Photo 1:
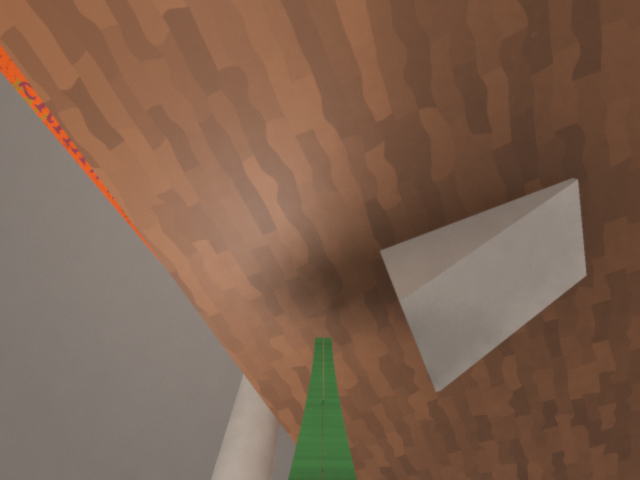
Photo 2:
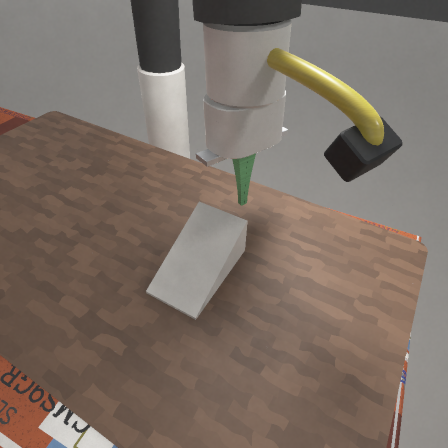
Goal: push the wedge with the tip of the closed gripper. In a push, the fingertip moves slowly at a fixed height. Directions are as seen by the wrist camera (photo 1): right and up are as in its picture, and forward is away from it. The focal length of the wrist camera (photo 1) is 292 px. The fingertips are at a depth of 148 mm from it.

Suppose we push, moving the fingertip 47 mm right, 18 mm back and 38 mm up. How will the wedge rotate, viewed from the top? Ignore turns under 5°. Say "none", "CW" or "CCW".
CW

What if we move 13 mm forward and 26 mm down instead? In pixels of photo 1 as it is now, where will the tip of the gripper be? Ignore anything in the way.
(323, 379)

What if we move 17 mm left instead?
(290, 340)

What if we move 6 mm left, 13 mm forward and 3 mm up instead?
(312, 327)

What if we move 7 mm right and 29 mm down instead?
(337, 397)
